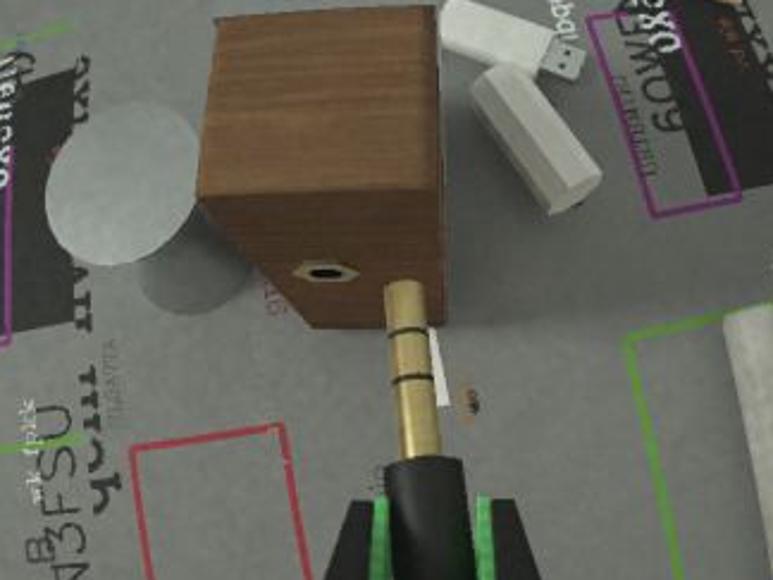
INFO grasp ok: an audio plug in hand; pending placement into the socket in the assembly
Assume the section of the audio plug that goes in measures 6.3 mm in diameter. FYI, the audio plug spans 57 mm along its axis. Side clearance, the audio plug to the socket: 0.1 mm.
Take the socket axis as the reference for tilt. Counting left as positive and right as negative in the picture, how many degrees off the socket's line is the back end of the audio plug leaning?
-4°
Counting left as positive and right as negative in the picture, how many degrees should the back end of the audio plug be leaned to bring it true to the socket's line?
4°
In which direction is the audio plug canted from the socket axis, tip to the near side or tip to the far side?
far side
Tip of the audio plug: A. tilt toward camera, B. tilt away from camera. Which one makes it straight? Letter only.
A
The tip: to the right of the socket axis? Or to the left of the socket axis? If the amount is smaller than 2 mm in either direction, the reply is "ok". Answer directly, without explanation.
right
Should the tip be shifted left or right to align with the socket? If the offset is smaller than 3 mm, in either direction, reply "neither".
left
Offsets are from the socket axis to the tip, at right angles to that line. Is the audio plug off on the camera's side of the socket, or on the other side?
the camera's side
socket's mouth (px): (325, 273)
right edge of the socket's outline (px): (342, 274)
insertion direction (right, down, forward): [-0.01, -0.95, 0.31]
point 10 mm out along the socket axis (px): (324, 323)
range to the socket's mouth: 14.5 cm
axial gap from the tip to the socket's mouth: 9.0 mm
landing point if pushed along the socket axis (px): (403, 231)
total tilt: 13 degrees
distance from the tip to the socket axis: 28.9 mm
